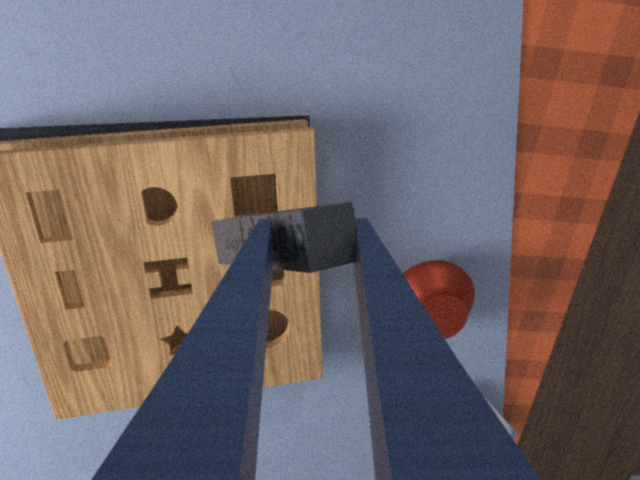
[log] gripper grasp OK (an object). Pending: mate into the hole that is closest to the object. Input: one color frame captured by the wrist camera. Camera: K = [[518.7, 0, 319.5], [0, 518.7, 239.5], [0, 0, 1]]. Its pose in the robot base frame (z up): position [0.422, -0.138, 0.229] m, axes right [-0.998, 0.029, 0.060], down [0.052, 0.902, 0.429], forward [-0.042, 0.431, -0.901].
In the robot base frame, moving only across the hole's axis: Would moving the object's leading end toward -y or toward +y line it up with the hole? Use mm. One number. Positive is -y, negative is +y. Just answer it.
0.2
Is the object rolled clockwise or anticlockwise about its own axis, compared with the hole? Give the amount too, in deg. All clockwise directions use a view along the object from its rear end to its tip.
Clockwise, 1 degree
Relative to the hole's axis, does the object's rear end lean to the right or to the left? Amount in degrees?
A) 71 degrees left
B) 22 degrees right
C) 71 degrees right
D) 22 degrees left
B
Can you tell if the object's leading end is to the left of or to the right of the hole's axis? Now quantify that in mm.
Left, 11.7 mm
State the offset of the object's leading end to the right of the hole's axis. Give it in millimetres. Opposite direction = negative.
-11.7
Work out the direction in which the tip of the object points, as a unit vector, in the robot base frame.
[0.46, 0.37, -0.81]
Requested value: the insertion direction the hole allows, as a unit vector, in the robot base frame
[0.13, 0.00, -0.99]
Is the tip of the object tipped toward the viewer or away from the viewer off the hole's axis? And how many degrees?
Away, 21 degrees
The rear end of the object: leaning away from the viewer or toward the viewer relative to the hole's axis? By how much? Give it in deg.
Toward, 21 degrees
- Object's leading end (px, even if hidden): (234, 238)
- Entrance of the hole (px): (255, 197)
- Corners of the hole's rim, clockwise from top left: (230, 177), (276, 173), (279, 216), (234, 220)
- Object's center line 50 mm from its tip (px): (293, 237)
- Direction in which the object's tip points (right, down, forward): [-0.50, 0.01, 0.87]
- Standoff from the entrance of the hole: 43.2 mm
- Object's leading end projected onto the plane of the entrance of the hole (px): (230, 200)
